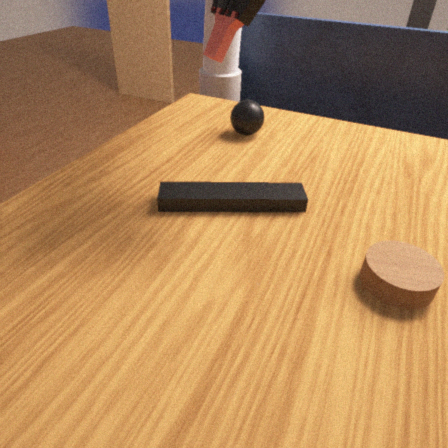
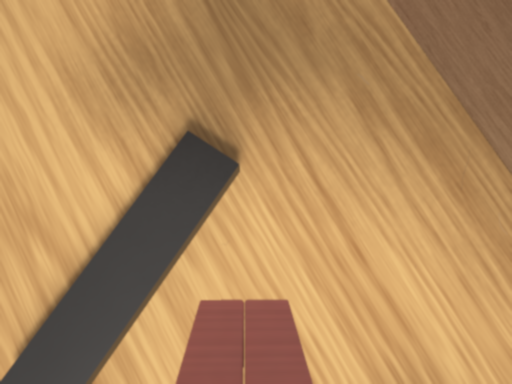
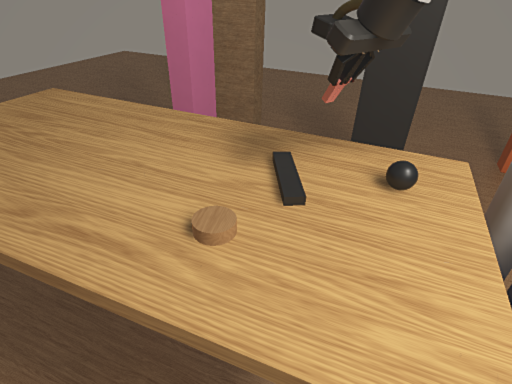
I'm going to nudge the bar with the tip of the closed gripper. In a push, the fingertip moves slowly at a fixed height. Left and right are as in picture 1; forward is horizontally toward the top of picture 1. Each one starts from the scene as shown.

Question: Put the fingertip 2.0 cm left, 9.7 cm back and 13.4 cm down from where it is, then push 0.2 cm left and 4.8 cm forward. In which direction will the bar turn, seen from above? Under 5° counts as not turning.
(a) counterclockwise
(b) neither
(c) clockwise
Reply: c

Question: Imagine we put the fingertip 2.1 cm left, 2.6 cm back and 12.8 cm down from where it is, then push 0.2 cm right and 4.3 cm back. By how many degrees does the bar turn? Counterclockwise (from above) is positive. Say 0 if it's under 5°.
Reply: 22

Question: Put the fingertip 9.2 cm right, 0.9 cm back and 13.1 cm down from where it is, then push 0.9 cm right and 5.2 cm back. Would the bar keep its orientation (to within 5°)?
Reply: No.
